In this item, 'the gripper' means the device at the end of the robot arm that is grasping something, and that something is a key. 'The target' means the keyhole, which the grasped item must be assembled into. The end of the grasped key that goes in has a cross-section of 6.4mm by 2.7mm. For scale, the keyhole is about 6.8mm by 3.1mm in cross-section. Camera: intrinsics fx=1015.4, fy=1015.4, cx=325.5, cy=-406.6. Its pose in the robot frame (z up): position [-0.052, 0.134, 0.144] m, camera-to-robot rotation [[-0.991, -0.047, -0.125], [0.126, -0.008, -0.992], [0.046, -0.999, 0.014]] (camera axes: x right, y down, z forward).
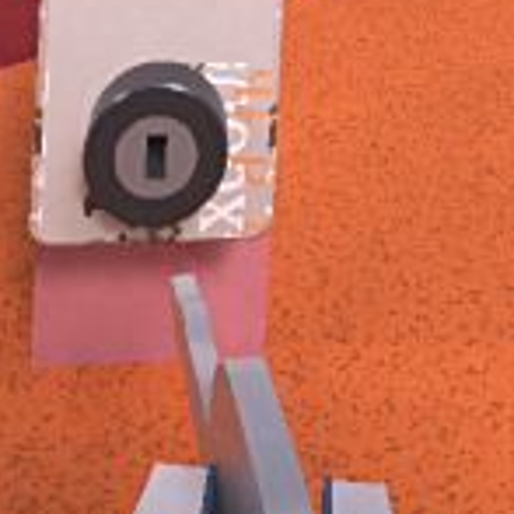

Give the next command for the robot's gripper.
Tilt the key's tail end 9 deg left, pivoting on its tip. Shift the key 4 mm left. Then guide it straight in.
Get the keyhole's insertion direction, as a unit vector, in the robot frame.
[0.00, -1.00, 0.00]
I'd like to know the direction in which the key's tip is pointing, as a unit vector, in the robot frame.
[0.16, -0.99, -0.02]
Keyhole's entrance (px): (156, 157)
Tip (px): (182, 283)
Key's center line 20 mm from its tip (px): (210, 402)
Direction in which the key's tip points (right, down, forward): [-0.28, 0.02, 0.96]
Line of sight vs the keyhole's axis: 28 deg
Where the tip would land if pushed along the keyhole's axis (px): (185, 155)
